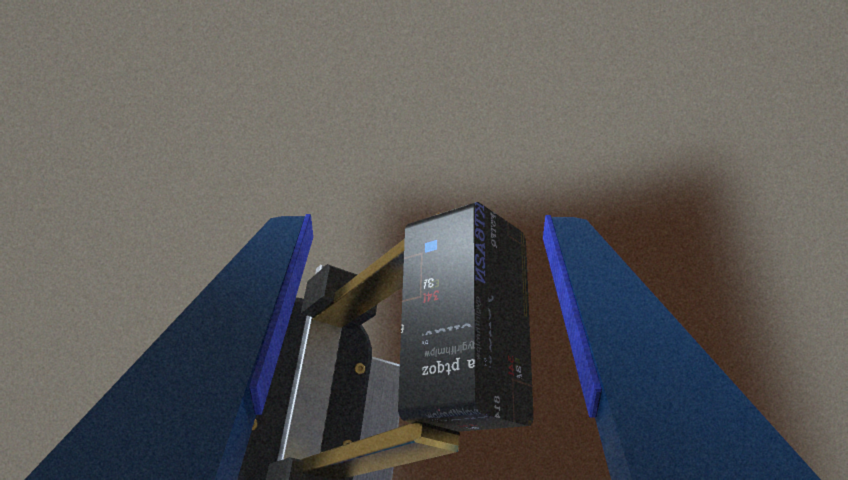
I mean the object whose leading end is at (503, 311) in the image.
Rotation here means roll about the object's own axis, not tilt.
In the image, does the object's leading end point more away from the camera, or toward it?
toward
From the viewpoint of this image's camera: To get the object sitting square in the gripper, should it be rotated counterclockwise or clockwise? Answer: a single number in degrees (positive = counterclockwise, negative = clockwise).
-7.0
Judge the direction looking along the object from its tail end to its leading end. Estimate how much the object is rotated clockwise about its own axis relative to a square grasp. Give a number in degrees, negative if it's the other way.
7.0
